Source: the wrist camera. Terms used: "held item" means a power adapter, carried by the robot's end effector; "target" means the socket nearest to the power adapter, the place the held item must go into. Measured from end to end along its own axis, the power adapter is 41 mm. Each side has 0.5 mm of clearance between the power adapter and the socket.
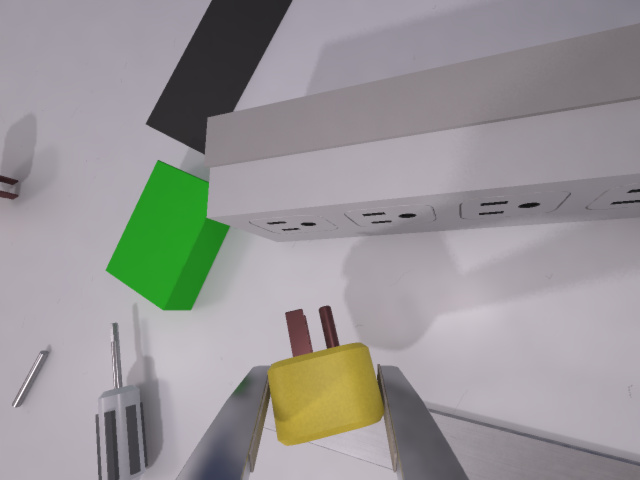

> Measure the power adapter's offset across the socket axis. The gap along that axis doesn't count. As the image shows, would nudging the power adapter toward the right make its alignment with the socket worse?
Yes
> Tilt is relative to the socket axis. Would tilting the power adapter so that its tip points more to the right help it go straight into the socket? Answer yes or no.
yes
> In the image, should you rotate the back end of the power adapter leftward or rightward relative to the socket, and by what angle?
Leftward, 12°
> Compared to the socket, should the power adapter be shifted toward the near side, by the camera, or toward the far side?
Toward the far side, 5.1 mm.
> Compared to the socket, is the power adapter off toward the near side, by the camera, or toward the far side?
Toward the near side, 5.1 mm.
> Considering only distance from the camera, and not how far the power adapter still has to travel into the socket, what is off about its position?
It is too close to the camera
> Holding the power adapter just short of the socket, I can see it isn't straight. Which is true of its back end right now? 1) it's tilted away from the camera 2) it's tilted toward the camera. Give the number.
2
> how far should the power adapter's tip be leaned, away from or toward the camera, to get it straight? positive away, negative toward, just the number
-13°
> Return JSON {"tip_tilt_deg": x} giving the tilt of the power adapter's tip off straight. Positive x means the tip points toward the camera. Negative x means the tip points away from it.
{"tip_tilt_deg": -13}
